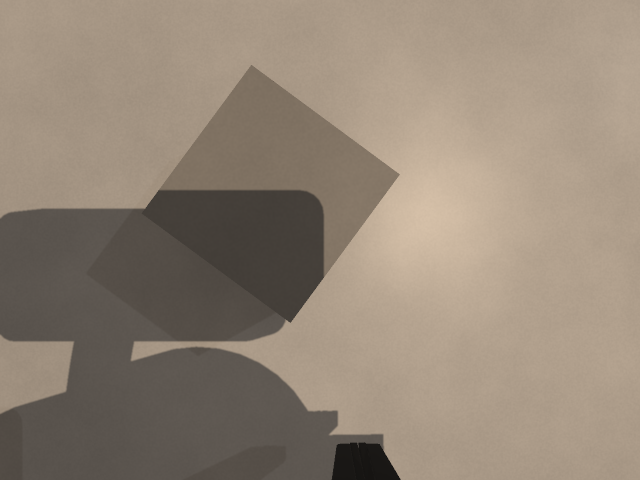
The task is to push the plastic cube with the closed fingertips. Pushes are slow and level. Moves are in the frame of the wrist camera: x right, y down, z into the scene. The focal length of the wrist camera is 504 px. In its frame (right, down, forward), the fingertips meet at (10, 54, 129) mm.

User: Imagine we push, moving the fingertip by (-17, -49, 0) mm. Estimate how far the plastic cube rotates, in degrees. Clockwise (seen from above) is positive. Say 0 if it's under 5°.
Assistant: 7

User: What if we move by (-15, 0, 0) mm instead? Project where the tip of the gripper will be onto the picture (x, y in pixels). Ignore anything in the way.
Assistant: (299, 450)

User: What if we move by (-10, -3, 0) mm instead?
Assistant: (320, 439)
